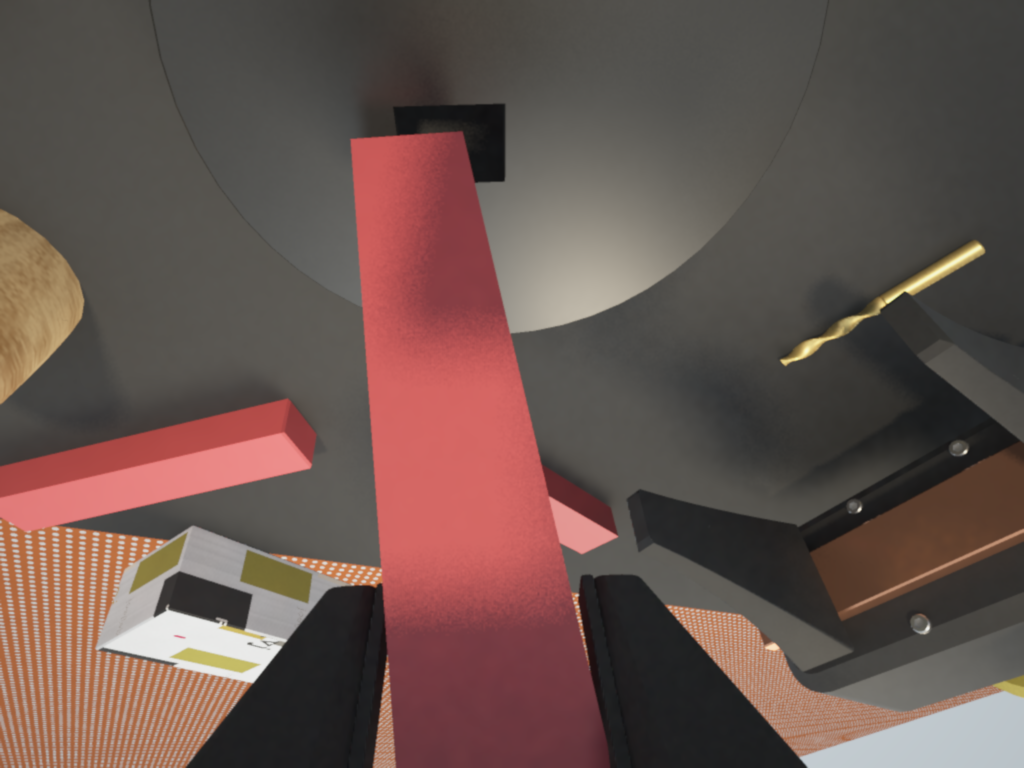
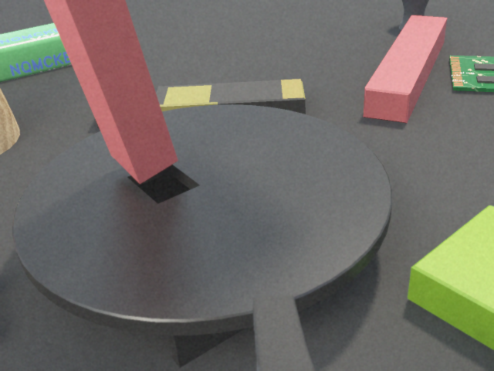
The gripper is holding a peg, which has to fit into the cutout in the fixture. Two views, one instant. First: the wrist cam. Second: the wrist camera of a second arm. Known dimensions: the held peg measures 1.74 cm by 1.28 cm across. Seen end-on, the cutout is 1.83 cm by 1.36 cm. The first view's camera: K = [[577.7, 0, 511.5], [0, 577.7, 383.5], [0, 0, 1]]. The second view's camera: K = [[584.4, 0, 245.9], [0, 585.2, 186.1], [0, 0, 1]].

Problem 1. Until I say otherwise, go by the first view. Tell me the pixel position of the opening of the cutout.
(452, 146)
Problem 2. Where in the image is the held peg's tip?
(410, 167)
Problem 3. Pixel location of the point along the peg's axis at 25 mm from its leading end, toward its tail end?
(427, 278)
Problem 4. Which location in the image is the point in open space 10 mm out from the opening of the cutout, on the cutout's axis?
(454, 173)
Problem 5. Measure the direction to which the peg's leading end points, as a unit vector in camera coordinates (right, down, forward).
[-0.19, -0.84, 0.52]
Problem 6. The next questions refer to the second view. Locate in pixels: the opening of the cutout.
(162, 181)
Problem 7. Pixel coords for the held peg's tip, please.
(144, 159)
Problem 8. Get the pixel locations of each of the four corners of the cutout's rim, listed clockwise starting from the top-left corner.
(126, 176), (167, 160), (200, 185), (157, 204)
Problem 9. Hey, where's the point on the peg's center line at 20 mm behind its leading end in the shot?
(123, 103)
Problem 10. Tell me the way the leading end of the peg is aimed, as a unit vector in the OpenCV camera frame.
[0.16, 0.71, 0.69]
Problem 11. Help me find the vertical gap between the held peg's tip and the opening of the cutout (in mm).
4
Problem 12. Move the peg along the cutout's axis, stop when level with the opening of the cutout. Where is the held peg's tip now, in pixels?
(147, 172)
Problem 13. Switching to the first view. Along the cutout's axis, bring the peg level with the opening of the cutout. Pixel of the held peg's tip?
(411, 155)
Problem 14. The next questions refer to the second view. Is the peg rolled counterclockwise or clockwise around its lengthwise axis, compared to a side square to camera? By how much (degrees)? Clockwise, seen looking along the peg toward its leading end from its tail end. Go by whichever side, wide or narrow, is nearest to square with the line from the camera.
17° counterclockwise
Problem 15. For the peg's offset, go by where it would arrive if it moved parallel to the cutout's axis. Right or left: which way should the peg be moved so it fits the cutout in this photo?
right
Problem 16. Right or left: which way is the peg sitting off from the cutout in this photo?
left
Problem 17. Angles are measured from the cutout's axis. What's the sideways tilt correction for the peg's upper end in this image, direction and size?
Right, 8°
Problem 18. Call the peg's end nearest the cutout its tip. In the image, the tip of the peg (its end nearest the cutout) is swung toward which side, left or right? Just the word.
right
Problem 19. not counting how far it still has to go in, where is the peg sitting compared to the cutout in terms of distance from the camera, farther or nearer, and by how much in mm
farther, 6 mm
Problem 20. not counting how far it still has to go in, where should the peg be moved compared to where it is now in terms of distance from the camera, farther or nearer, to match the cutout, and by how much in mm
nearer, 6 mm
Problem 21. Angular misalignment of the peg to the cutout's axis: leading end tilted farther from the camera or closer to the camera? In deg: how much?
9° farther
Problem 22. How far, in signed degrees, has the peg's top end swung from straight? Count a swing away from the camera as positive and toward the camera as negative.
-9°
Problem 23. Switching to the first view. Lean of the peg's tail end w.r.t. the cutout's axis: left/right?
right
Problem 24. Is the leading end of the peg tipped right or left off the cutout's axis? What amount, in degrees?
6° left
